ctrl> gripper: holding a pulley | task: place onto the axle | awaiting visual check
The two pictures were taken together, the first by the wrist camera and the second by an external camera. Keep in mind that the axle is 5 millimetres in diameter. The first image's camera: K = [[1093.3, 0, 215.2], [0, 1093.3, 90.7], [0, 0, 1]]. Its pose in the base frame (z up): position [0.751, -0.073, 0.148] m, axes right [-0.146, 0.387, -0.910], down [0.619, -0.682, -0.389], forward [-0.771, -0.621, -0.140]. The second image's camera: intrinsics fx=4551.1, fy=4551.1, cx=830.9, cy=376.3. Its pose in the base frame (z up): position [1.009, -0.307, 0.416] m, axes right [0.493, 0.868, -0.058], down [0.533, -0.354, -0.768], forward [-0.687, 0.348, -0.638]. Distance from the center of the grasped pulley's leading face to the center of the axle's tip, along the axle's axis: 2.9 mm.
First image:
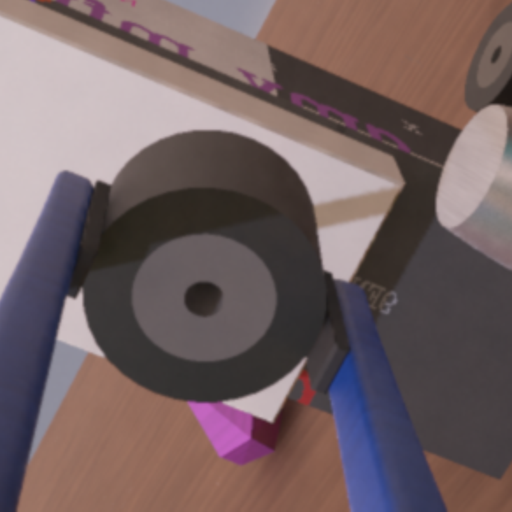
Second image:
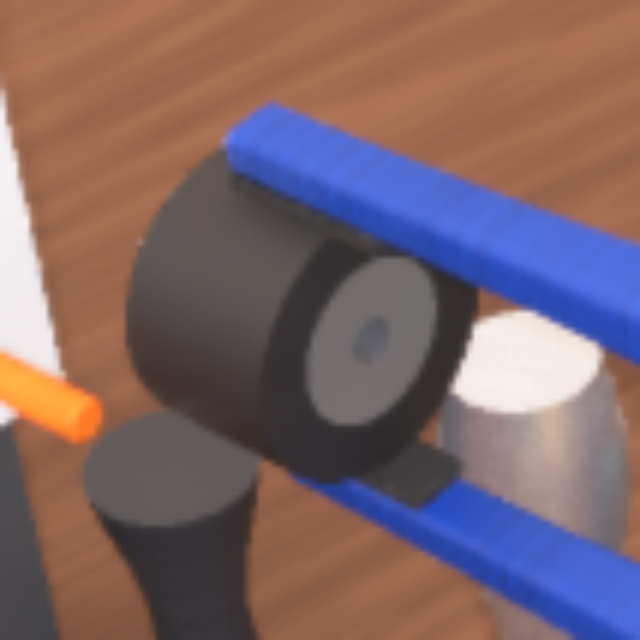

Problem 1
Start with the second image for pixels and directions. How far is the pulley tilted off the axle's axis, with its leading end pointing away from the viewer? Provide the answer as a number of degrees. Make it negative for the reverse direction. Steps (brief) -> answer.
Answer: Leading end at (232, 271)
20 mm back along its center line: (365, 337)
If it were straight, that would be at (369, 338)
The difference has a component of 4.2 px toward the viewer
At about 5.61 px/mm, that's 4.2 / 5.61 = 0.7 mm
Its rear end leans asin(0.7 / 20) = 2° that way, so its leading end points away from the viewer
Final answer: 2
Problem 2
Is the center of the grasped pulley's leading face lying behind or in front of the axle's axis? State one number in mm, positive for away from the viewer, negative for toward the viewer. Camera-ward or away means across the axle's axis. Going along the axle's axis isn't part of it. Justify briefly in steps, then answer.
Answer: The second image: leading end at (232, 271), axle at (87, 421)
The first image: leading end at (208, 227), axle at (200, 346)
Let g be the gap along the axis, d the offset away from the second image's camera, and s the offset downward in the second image
s ≈ -21.1 mm
In the second image it looks 6.1 mm out along the axis: 0.78 g + 0.62 d + 0.02 s = 6.1
In the first image it looks 1.2 mm across the axis (right is positive): 0.97 d + 0.25 s = 1.2
Solving: g = 3.1 mm, d = 6.7 mm
Final answer: 6.7
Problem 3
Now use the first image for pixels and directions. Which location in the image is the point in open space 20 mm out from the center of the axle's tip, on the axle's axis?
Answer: (200, 422)
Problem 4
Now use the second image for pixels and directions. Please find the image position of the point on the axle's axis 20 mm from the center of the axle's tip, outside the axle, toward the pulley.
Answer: (223, 491)
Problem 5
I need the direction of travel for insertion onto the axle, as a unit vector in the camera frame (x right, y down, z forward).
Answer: [-0.79, -0.36, 0.50]
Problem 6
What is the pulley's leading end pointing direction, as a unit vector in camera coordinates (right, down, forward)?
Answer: [-0.77, -0.36, 0.54]
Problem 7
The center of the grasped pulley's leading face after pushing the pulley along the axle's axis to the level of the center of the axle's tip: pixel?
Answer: (212, 262)
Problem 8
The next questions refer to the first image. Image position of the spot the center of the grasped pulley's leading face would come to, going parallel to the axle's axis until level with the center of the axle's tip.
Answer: (208, 219)
